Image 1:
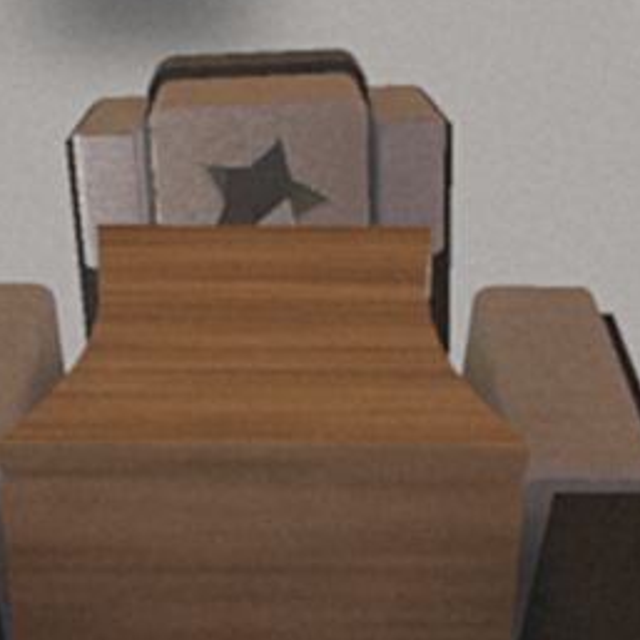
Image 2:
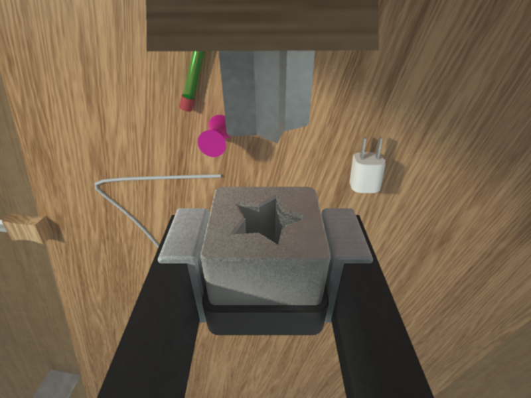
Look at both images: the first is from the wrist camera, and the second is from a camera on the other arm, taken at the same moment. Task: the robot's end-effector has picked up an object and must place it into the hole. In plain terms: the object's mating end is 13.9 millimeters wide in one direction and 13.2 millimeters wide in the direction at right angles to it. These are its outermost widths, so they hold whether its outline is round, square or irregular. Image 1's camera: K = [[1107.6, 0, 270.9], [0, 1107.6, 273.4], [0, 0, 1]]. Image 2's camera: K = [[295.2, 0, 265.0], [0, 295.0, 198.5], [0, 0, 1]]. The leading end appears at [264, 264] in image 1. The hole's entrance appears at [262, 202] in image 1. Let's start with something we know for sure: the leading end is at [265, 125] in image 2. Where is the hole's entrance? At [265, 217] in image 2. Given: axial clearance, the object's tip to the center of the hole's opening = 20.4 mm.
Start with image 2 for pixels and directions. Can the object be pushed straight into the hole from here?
Not yet. Turn the object 3° anticlockwise, as seen from its tail end. Then slide it straight in.
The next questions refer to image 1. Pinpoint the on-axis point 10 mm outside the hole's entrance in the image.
[263, 231]
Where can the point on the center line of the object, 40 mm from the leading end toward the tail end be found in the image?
[263, 487]
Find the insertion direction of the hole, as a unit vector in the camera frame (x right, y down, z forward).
[-0.02, -0.36, 0.93]
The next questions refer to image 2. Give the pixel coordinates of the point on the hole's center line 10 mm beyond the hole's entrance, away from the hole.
[265, 177]
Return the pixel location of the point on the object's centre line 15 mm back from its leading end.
[264, 23]
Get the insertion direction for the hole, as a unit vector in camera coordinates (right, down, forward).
[0.00, 0.80, 0.61]
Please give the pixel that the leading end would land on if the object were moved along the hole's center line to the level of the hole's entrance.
[265, 217]
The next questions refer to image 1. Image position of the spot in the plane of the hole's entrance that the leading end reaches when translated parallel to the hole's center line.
[262, 201]
